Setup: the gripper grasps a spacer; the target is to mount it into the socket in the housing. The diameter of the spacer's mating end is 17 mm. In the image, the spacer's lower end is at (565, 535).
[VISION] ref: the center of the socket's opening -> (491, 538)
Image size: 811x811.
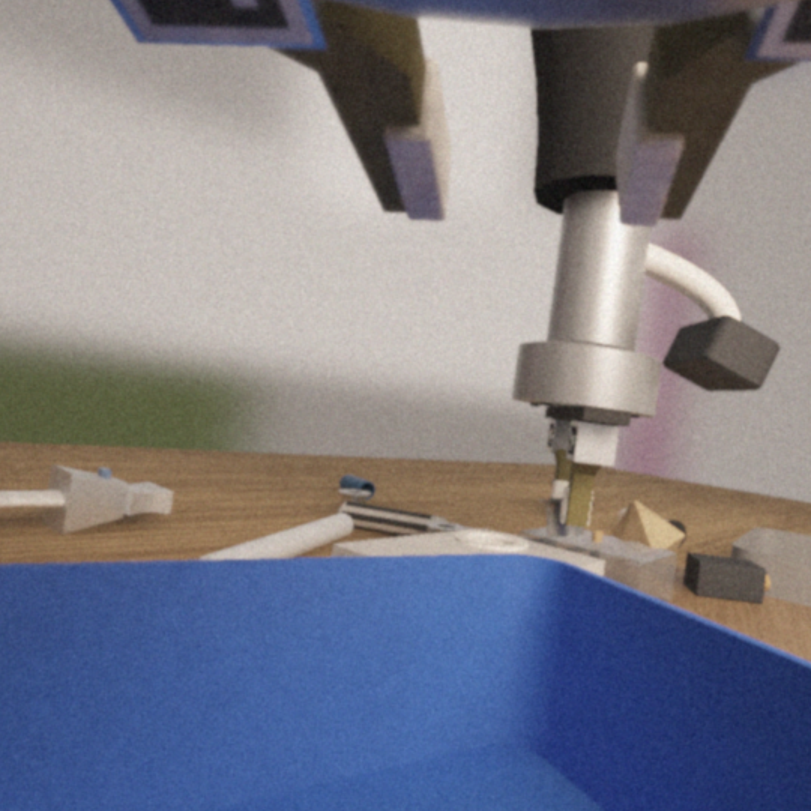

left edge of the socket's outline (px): (469, 535)
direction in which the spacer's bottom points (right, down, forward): [0.04, 0.99, -0.16]
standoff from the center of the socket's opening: 5.1 mm
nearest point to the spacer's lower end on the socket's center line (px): (493, 527)
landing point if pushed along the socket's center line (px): (564, 546)
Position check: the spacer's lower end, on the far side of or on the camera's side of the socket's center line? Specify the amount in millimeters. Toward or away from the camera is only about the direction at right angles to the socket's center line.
Can't tell exactly from this view: probably between 1.0 mm to the far side and 16.0 mm to the far side. I'd look again from closer, or from another side.
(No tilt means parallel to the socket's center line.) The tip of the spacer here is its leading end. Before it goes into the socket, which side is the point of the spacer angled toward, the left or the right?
It's angled toward the right.
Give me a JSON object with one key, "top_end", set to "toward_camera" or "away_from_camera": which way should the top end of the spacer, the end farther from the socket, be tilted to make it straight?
{"top_end": "toward_camera"}
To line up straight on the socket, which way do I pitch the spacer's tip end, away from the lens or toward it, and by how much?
Away from the lens, 7°
